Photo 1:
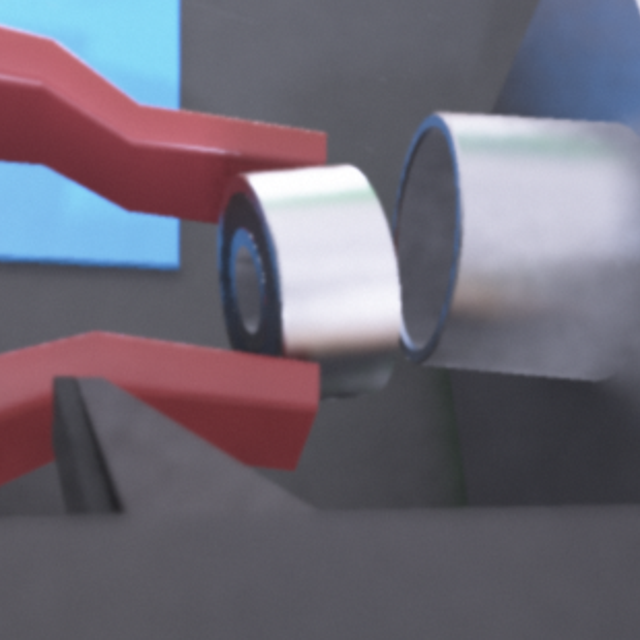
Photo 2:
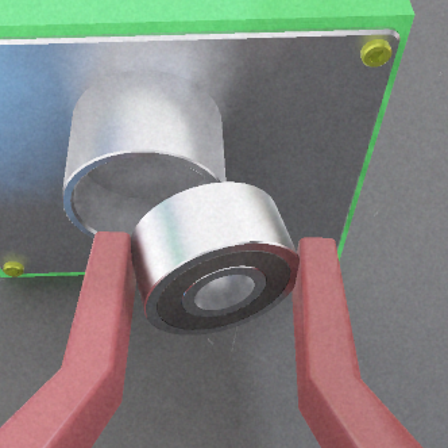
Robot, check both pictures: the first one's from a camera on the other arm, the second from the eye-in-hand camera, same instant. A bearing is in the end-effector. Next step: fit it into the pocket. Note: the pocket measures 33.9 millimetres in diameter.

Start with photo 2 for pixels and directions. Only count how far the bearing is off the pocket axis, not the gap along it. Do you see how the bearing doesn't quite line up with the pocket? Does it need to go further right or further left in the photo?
It needs to go further left.
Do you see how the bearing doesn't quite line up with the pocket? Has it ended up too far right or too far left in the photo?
It's ended up too far right.
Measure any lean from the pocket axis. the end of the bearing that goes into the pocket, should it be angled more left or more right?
right
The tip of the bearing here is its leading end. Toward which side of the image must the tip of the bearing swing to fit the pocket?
Right
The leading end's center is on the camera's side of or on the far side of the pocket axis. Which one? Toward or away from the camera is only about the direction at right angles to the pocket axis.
camera's side
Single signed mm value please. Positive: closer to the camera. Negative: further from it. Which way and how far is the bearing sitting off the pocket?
6
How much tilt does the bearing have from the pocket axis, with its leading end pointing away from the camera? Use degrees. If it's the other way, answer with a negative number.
1.9
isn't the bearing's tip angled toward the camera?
no
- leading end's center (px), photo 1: [350, 279]
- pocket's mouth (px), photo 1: [421, 238]
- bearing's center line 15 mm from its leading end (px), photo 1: [248, 289]
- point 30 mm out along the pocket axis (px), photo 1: [226, 223]
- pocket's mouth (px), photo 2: [145, 206]
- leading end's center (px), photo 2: [204, 234]
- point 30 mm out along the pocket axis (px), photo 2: [141, 320]
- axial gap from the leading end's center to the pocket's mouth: 13 mm
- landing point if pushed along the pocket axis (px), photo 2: [202, 188]
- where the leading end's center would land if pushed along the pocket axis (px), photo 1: [442, 286]
